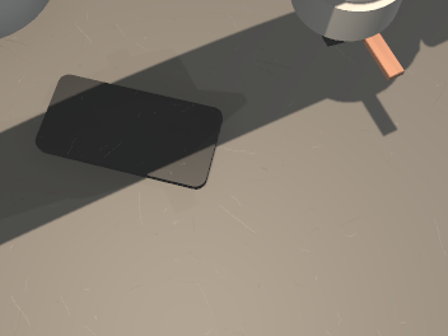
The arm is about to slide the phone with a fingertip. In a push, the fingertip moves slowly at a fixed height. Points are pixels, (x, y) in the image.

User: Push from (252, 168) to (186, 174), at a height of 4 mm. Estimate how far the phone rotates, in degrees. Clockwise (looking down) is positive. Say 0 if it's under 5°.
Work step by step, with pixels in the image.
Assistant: In the image, it goes mostly left.
The center of mass is at (130, 129).
The push's line passes below the center of mass.
Pushing left, below the center of mass, turns it clockwise.
Answer: 9
